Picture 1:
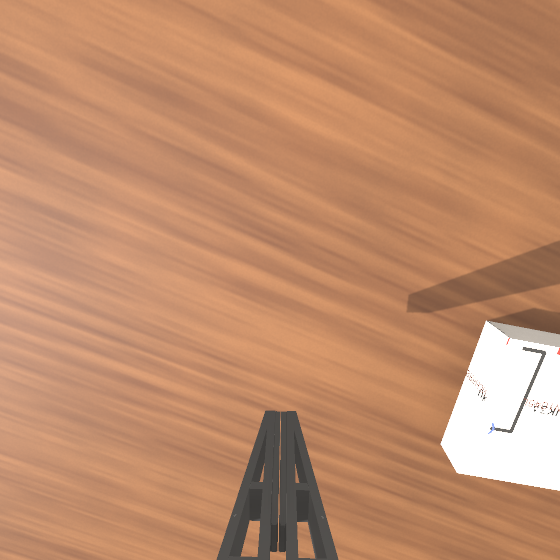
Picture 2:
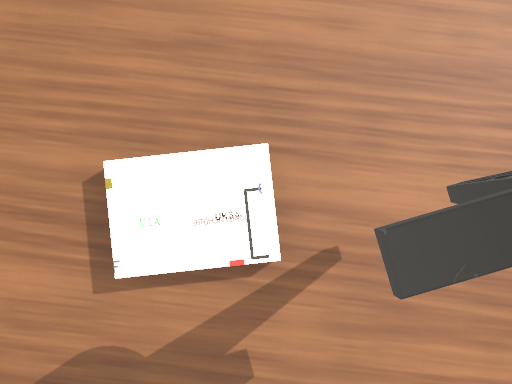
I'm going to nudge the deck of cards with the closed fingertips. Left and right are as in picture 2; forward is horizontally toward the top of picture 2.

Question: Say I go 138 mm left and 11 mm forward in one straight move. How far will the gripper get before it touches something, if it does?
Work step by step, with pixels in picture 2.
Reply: Path of the gripper's tip: (457, 191) to (138, 166)
Height above the table: 51 mm to 51 mm
Nothing is in the way.
Answer: All the way
